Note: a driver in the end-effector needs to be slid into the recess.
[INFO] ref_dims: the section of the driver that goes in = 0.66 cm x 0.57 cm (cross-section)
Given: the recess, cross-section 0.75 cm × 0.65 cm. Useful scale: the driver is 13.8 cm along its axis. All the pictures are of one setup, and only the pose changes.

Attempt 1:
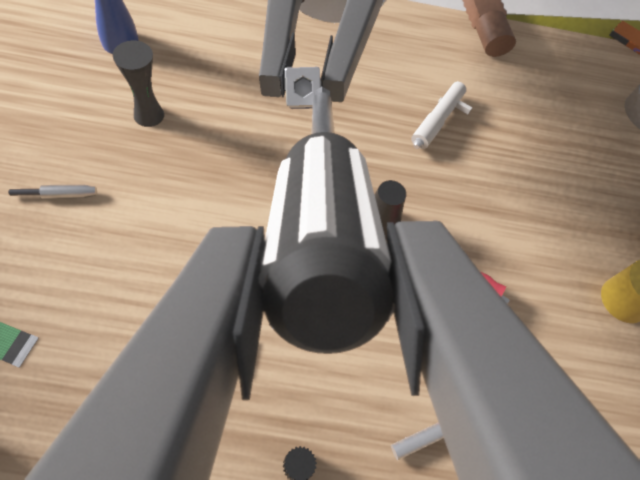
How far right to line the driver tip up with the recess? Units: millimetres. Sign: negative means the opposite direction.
-7.0
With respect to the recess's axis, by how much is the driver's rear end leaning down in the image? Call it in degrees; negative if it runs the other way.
16
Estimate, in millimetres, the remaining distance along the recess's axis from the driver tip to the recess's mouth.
Hard to tell when looking along the axis: probably 0 to 10 mm. A look from the side would help.

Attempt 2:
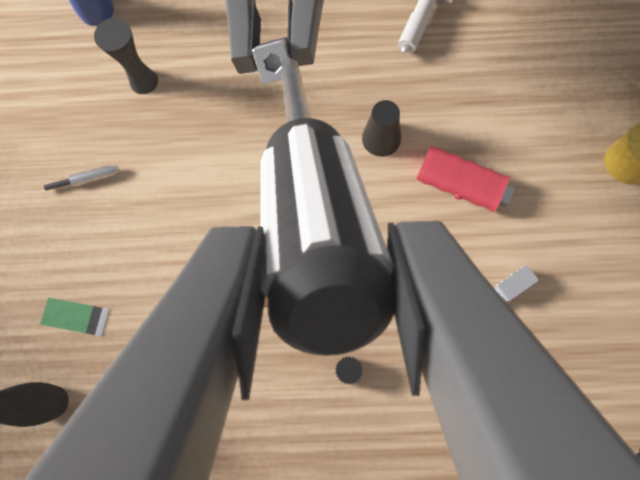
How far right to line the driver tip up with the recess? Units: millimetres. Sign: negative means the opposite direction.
-8.0
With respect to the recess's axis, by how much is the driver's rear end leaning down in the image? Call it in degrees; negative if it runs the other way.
7
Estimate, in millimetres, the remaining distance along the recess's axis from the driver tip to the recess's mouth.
Hard to tell when looking along the axis: probably 7 to 31 mm. A look from the side would help.

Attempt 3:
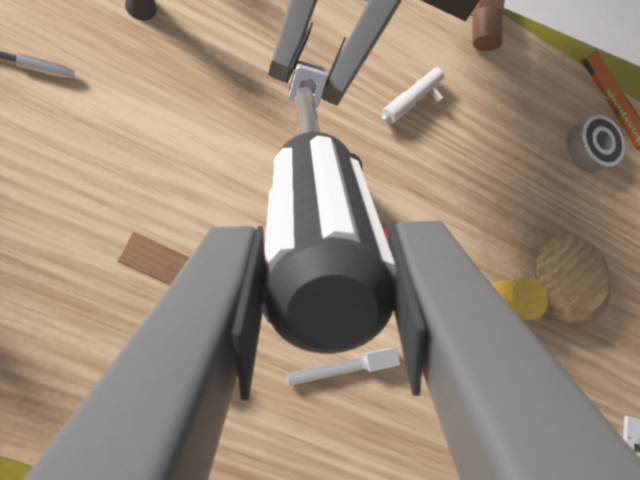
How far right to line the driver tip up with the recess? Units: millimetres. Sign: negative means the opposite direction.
2.0
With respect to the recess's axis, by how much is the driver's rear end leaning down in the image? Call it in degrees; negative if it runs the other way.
3
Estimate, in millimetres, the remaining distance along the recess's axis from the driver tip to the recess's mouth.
Hard to tell when looking along the axis: probably 11 to 35 mm. A look from the side would help.

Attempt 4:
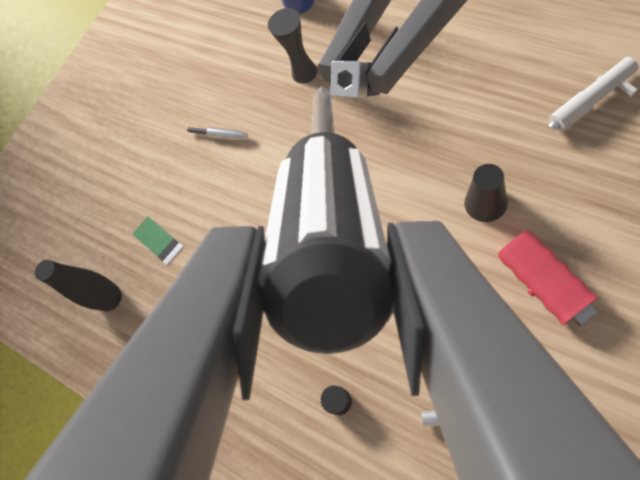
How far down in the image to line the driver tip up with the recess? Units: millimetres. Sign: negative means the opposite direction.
-5.4
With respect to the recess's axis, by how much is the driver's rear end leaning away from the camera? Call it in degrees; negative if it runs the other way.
-27
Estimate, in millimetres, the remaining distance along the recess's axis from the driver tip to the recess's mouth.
27.3 mm

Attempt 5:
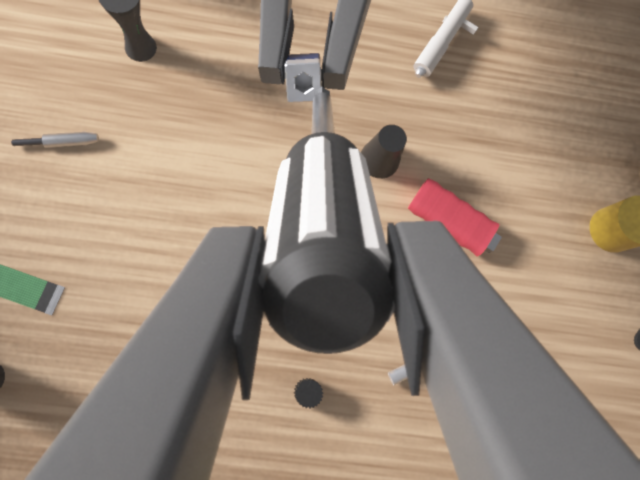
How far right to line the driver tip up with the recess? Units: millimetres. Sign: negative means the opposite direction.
-6.7
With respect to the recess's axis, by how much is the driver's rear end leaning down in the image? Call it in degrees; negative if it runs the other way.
0
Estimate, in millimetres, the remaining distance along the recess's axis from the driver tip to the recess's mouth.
Hard to tell when looking along the axis: probably 0 to 10 mm. A look from the side would help.

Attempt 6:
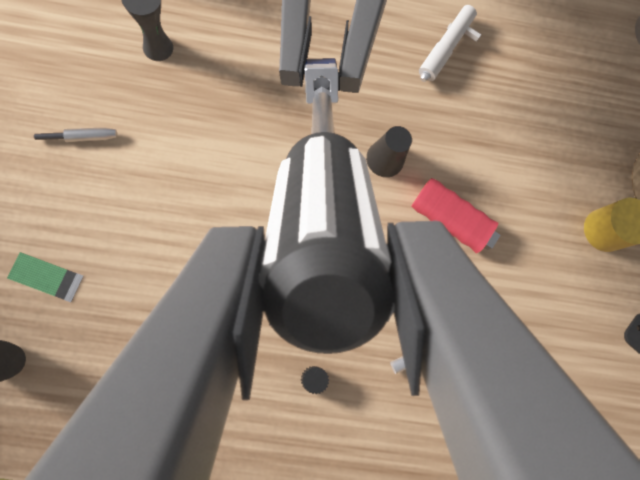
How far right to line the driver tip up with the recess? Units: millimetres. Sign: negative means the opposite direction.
0.0
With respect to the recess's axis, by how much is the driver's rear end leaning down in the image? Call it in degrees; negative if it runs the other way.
0
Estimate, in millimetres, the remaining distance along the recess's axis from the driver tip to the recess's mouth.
Hard to tell when looking along the axis: probably 3 to 26 mm. A look from the side would help.

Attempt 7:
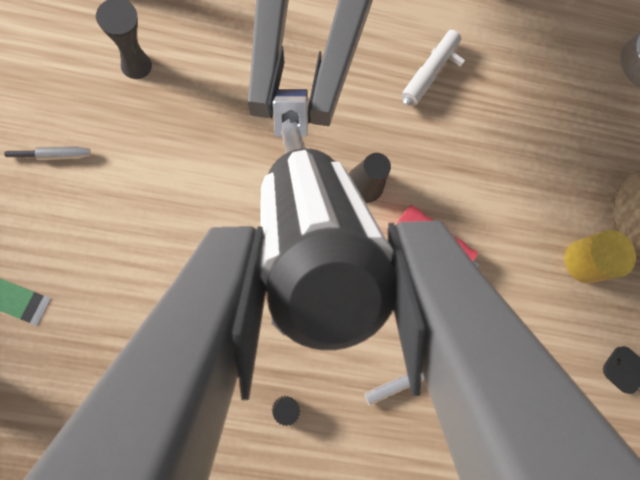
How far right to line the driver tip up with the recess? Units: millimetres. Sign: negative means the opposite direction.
0.1
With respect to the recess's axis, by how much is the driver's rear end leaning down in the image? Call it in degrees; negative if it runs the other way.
-5
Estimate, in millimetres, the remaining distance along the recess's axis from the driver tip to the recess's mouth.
Hard to tell when looking along the axis: probably 0 to 15 mm. A look from the side would help.

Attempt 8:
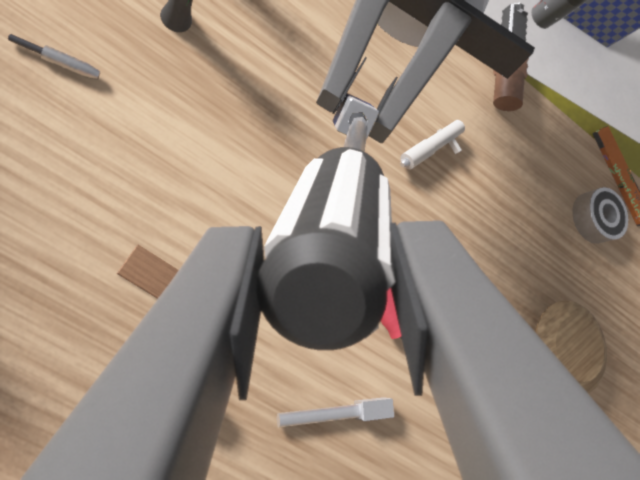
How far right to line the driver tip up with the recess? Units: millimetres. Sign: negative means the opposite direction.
1.2
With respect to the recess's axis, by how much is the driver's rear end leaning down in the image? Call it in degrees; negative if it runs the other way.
1
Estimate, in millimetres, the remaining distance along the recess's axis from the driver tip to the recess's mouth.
Hard to tell when looking along the axis: probably 0 to 22 mm. A look from the side would help.
